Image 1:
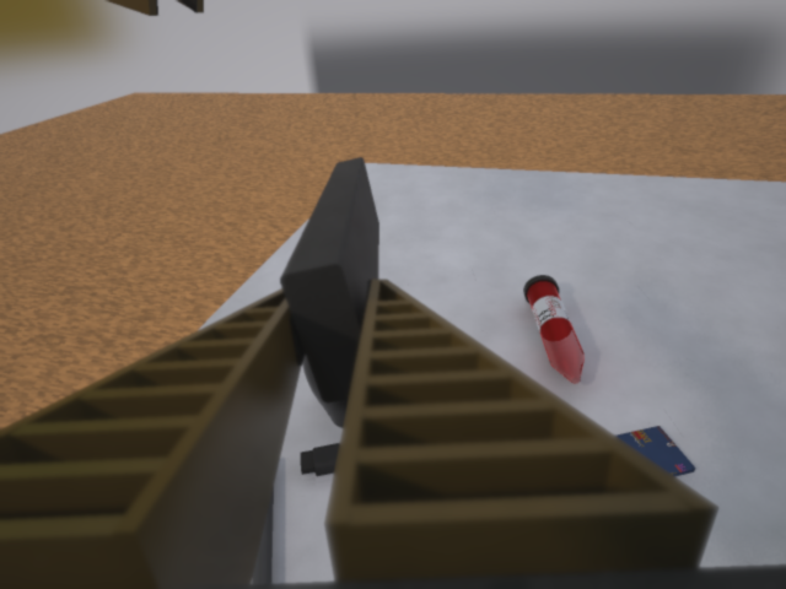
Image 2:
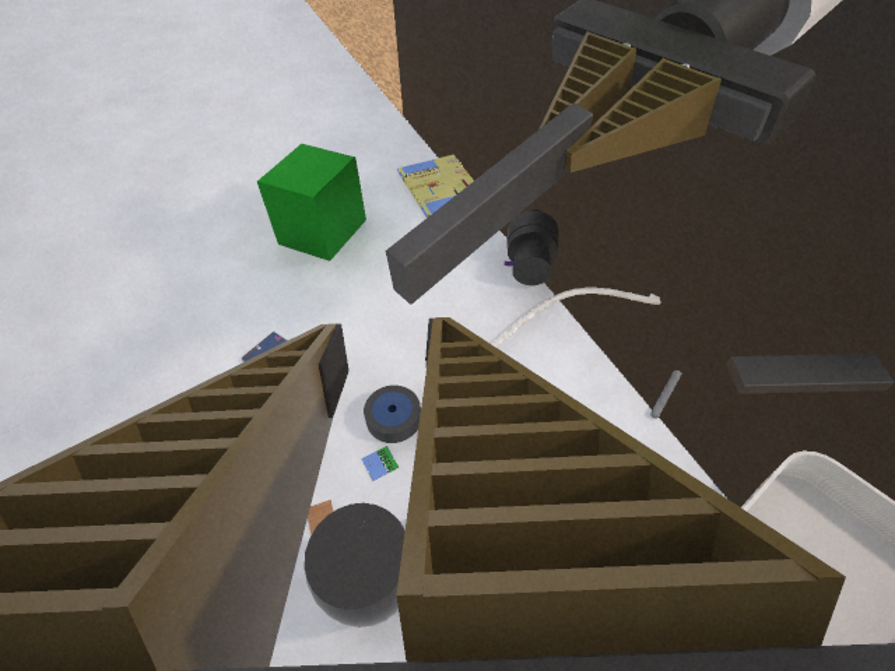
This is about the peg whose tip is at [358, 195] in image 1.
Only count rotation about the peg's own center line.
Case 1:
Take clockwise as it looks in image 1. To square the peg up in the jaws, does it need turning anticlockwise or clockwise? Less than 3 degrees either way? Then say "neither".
Clockwise

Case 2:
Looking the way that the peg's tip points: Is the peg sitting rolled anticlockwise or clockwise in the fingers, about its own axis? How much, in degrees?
Anticlockwise, 9 degrees

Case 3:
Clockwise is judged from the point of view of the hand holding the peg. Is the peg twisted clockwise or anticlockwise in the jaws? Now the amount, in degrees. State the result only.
Anticlockwise, 9 degrees

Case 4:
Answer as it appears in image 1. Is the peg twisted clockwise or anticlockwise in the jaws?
Anticlockwise
